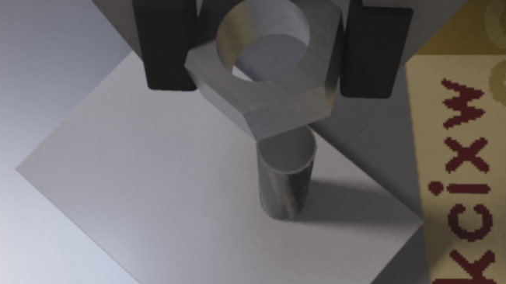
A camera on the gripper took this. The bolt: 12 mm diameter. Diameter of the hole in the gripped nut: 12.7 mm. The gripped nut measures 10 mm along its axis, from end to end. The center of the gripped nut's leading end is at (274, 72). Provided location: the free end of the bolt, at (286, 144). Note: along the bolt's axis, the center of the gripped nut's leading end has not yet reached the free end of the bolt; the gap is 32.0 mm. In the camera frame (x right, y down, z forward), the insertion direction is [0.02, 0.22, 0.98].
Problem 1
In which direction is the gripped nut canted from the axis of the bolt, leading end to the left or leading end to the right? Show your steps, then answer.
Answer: Leading end at (274, 72)
10 mm back along its center line: (262, 38)
If it were straight, that would be at (274, 40)
The difference has a component of 12.2 px to the left
At about 7.5 px/mm, that's 12.2 / 7.5 = 1.6 mm
Its tail end leans asin(1.6 / 10) = 9° that way, so its leading end points to the right
Final answer: right
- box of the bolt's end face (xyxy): [257, 116, 316, 172]
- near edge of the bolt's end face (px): (285, 172)
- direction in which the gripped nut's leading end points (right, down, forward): [0.18, 0.24, 0.95]
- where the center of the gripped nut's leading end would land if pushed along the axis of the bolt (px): (272, 144)
